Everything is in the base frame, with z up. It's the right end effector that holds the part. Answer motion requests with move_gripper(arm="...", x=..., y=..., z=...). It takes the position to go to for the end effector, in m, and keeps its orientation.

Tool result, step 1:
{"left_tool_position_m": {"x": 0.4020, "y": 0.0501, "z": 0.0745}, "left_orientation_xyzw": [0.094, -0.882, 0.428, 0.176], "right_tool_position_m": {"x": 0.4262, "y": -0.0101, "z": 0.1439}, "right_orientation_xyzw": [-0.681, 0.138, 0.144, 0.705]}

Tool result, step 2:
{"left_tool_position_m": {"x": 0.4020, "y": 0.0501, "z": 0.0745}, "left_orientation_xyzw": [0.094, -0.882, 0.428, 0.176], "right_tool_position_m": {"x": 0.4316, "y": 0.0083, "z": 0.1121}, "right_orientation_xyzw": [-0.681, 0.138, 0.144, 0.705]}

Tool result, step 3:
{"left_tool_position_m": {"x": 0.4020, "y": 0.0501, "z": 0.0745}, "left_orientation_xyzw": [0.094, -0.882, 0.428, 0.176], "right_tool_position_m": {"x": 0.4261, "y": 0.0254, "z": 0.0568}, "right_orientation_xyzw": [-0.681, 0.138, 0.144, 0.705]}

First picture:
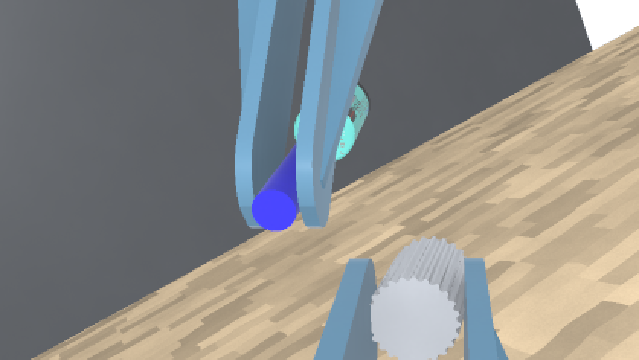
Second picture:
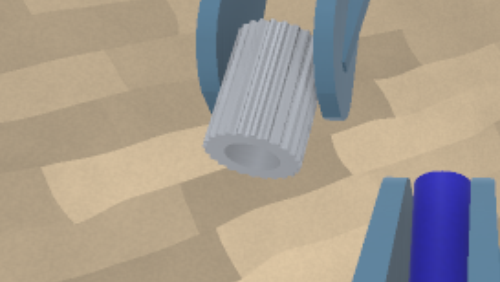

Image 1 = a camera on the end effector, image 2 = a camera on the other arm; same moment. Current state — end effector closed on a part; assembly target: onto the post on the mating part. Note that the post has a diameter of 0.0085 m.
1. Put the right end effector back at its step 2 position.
move_gripper(arm="right", x=0.4316, y=0.0083, z=0.1121)
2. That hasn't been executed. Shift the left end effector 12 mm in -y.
move_gripper(arm="left", x=0.4020, y=0.0381, z=0.0745)
